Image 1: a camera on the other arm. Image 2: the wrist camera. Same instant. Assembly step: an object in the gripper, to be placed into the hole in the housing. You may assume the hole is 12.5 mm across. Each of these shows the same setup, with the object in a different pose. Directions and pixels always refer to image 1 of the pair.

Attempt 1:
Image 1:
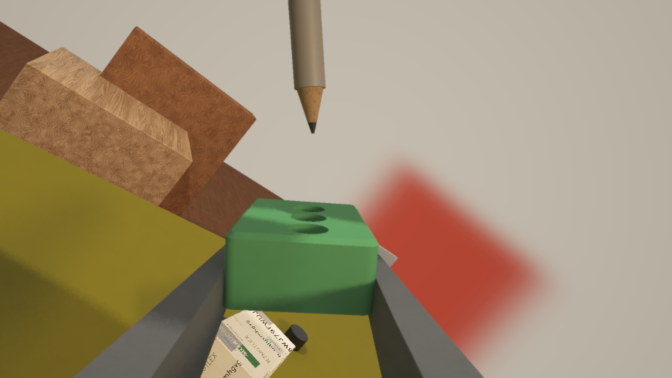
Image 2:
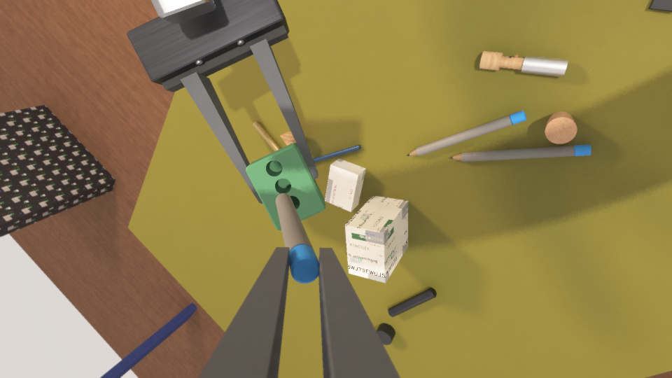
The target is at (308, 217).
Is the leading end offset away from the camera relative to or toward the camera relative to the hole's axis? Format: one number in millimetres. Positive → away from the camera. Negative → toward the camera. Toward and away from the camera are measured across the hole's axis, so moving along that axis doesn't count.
1.8

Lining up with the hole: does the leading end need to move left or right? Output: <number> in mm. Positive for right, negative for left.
0.6

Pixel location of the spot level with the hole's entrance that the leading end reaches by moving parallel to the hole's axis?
(307, 216)

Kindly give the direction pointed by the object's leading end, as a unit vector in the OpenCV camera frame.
[0.06, 0.99, 0.14]

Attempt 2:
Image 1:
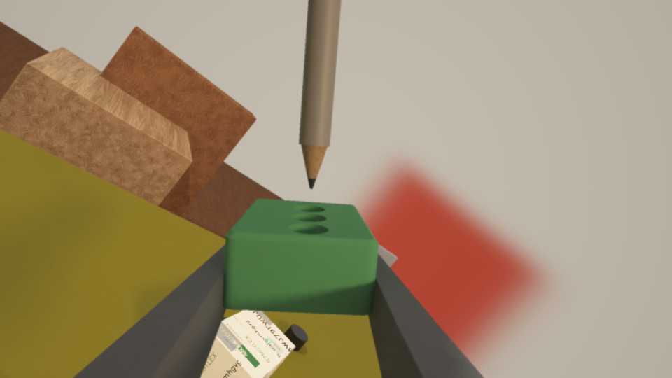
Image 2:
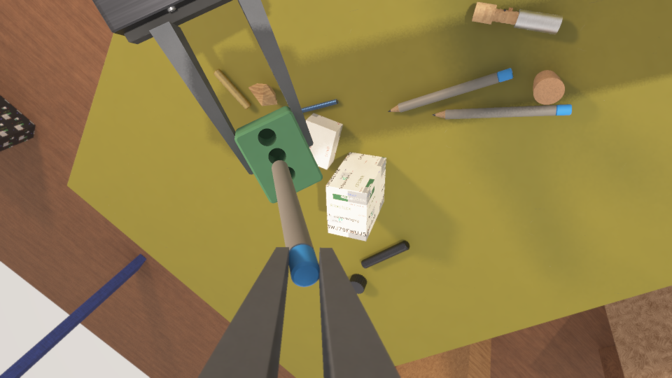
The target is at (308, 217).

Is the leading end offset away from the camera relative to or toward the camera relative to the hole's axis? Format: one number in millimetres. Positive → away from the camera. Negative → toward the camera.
0.3

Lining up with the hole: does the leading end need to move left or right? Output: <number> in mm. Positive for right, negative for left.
-0.2

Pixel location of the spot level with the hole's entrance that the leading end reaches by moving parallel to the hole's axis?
(309, 217)

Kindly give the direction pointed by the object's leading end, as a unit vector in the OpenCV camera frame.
[-0.08, 0.99, 0.14]

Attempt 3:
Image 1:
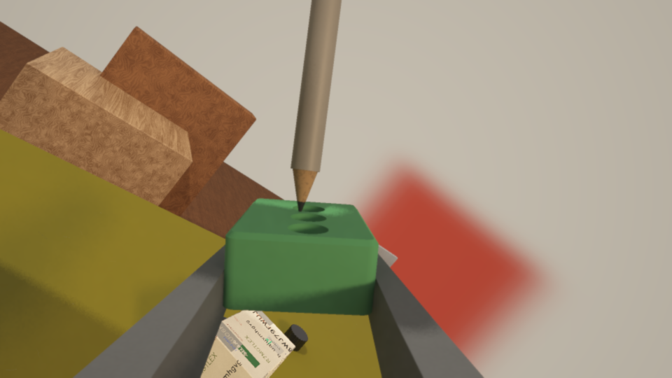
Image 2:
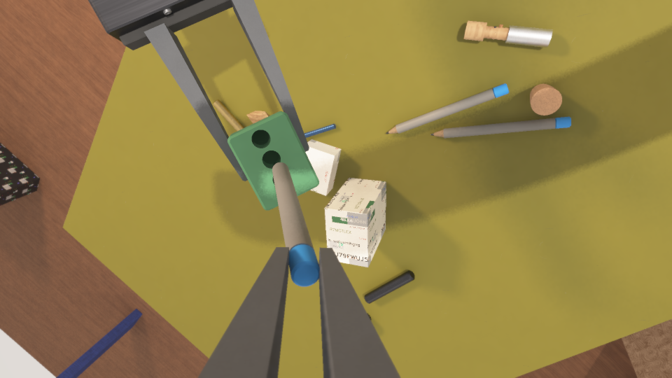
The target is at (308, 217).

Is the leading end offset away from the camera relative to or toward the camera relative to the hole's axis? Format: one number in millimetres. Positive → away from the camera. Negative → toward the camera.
4.5

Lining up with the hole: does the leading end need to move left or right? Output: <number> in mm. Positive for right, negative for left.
3.2

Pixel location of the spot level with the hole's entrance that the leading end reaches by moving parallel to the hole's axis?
(299, 214)

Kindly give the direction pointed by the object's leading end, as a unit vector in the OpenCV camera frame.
[-0.13, 0.99, 0.02]

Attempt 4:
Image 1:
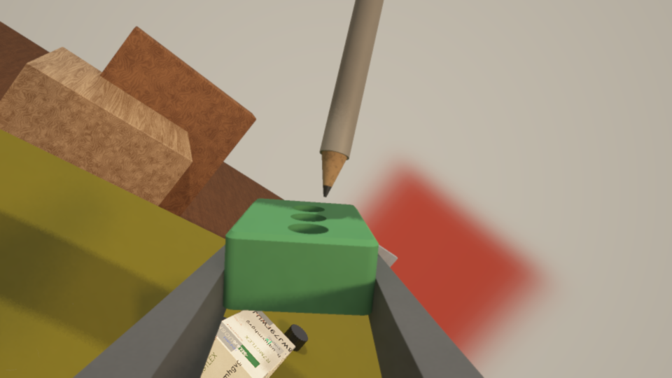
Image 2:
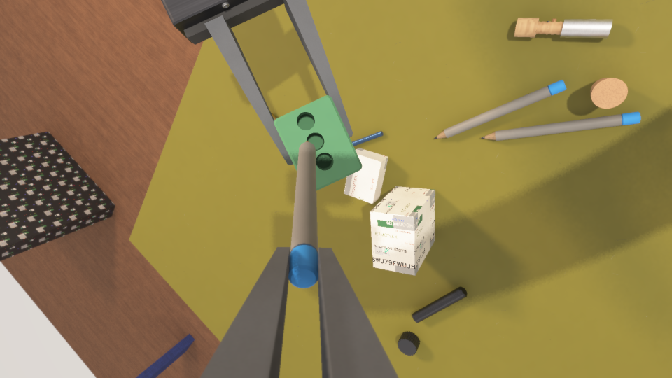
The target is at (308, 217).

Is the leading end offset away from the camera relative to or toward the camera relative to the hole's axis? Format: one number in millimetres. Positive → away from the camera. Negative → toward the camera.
-2.2

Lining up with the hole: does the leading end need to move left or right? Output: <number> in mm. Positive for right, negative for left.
-5.0

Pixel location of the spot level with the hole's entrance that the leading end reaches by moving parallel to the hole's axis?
(323, 219)

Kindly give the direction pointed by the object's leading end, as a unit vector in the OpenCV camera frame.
[-0.21, 0.96, -0.19]

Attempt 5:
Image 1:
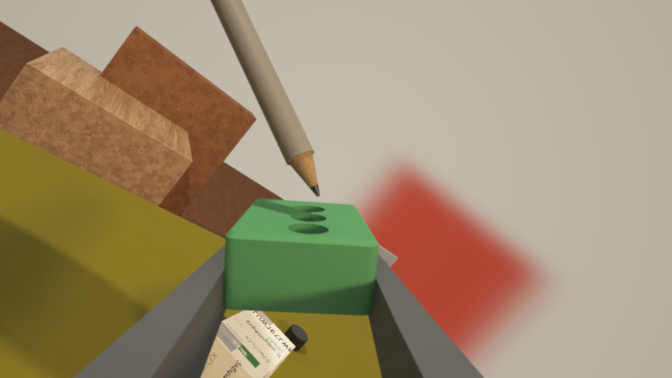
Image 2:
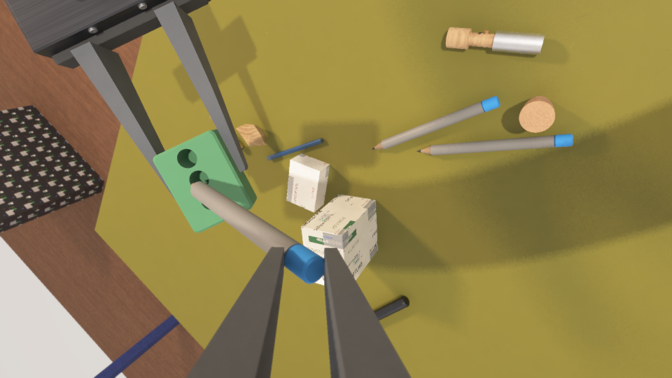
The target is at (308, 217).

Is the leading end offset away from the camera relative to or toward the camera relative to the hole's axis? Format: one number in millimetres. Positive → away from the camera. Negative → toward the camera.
0.1

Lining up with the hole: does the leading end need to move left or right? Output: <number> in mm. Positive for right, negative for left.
-2.9

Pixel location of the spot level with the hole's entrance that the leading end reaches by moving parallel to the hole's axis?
(317, 217)

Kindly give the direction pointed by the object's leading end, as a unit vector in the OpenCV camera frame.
[0.43, 0.89, -0.14]

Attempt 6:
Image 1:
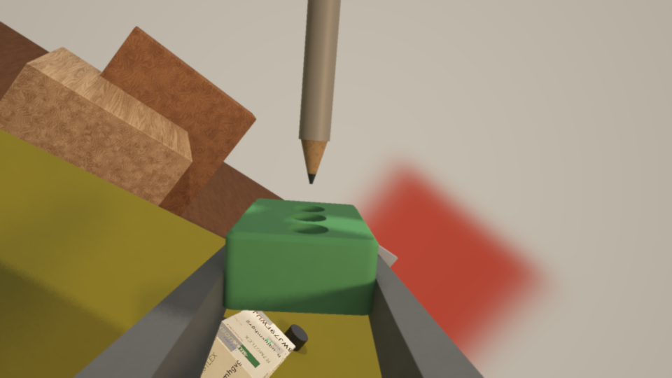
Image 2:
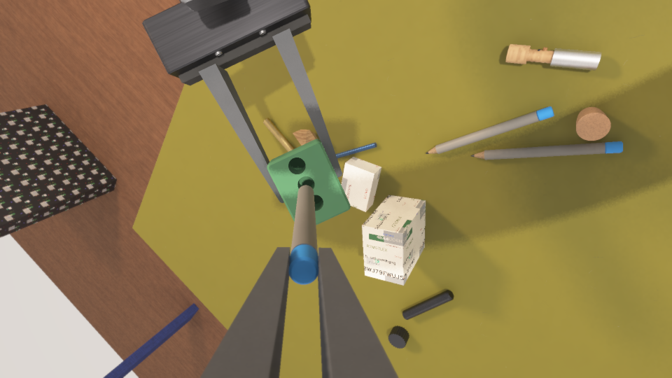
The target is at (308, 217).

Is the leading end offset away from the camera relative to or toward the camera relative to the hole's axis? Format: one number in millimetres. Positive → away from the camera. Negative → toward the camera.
0.0

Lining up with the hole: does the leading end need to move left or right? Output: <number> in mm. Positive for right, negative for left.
0.0

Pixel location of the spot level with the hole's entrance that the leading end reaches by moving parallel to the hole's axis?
(308, 217)

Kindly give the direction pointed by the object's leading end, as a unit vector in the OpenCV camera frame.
[-0.08, 0.99, 0.14]
